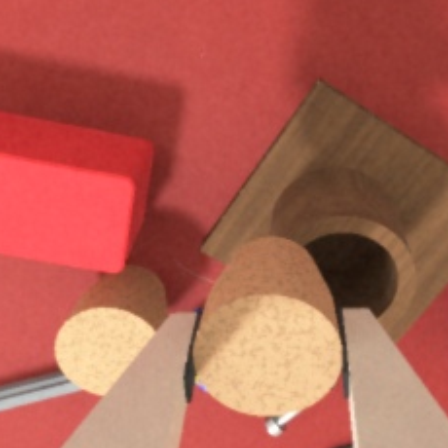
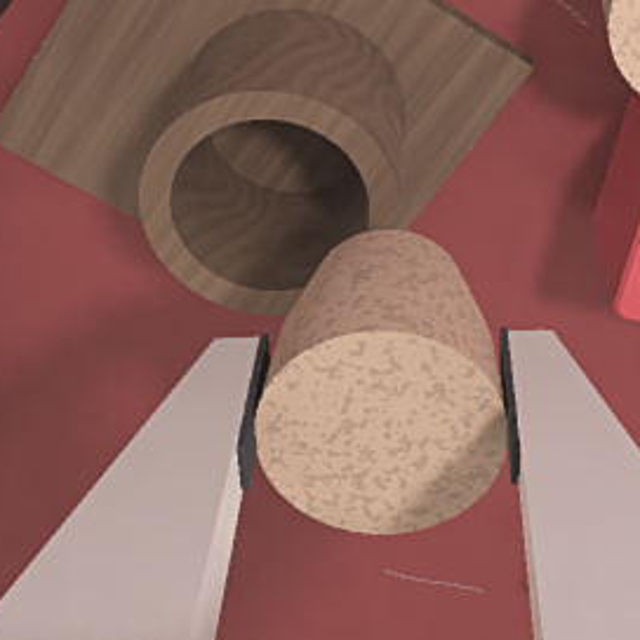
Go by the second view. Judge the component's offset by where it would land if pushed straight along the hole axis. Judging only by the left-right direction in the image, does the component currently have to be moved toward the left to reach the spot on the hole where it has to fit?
Yes
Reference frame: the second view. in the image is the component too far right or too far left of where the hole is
too far right
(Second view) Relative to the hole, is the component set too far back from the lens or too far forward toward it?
Too far back from the lens, 5.4 mm.
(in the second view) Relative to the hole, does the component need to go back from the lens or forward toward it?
Forward toward the lens, 5.4 mm.
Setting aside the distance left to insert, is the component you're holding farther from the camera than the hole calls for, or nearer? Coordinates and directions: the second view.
Farther
